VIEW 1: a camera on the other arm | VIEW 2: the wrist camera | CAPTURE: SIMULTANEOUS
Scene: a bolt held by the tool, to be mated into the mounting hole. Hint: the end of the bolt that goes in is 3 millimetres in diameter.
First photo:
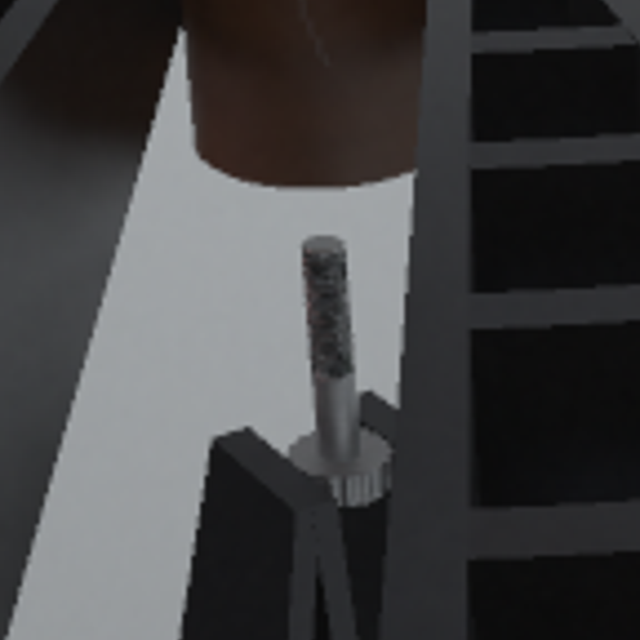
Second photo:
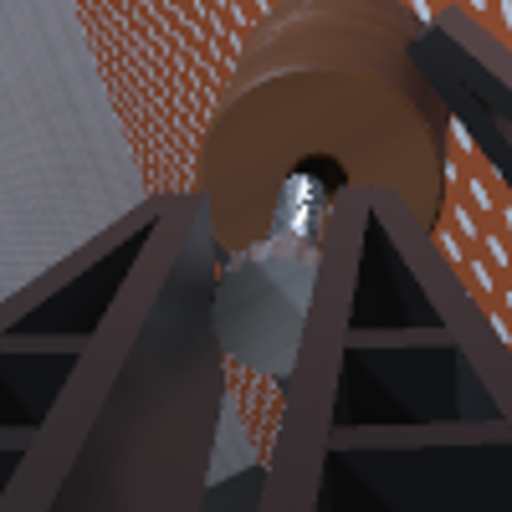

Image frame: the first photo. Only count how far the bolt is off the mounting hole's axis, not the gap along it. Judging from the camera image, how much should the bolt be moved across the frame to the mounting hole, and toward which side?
1 mm toward the right

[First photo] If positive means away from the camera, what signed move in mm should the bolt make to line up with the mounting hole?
-2 mm

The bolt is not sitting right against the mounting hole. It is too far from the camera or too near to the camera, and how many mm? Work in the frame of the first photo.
Too far from the camera, by 2 mm.

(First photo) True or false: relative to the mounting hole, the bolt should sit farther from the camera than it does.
False
